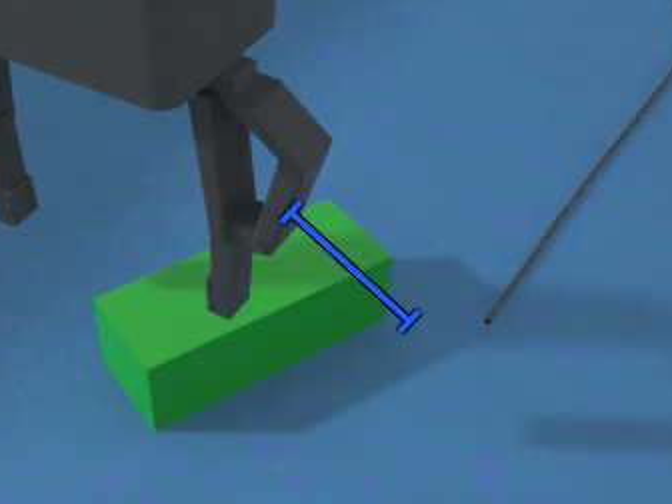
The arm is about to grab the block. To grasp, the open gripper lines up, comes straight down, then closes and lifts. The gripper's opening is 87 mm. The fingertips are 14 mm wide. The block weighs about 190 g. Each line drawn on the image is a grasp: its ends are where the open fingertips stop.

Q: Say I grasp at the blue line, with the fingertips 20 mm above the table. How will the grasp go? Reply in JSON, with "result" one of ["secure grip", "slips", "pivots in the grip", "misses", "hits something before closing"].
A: {"result": "secure grip"}
